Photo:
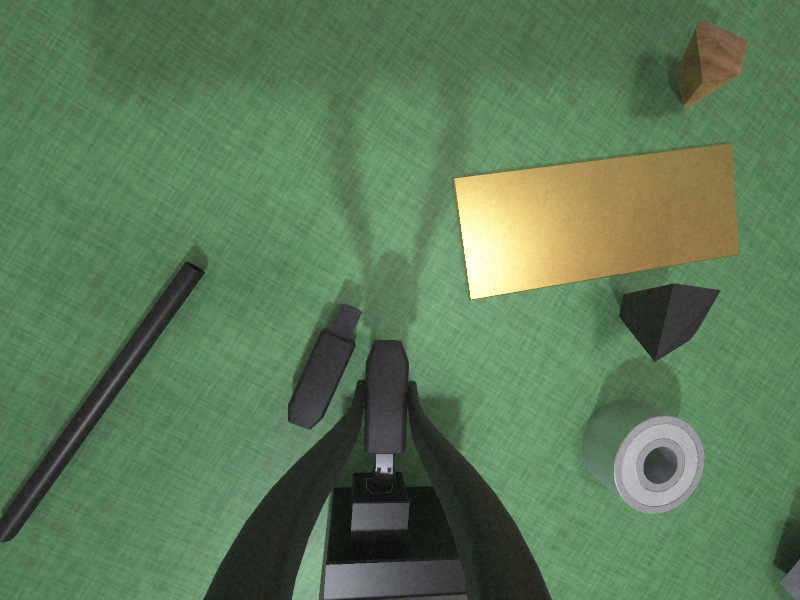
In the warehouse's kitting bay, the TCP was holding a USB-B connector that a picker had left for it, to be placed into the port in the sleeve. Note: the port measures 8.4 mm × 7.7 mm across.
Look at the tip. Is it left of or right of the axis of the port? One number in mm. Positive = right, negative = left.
1

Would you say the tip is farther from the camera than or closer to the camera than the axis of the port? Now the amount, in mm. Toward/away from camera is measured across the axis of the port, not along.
farther, 2 mm

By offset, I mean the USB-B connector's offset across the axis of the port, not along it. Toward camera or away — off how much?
2 mm away from the camera.

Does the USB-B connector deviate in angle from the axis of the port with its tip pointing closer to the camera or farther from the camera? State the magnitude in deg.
farther, 3.5 degrees

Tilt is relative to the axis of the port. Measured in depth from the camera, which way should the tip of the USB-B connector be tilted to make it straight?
Toward the camera

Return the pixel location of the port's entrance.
[379, 485]

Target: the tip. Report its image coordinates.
[383, 479]

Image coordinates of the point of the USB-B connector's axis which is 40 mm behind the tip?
[387, 366]

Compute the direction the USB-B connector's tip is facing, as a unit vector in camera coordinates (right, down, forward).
[-0.03, 0.99, 0.12]

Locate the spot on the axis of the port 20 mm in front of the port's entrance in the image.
[383, 428]

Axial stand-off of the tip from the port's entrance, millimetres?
1 mm

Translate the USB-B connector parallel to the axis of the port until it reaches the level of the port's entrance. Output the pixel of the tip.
[383, 482]

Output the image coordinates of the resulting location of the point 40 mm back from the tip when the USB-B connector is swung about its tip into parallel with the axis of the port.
[392, 364]
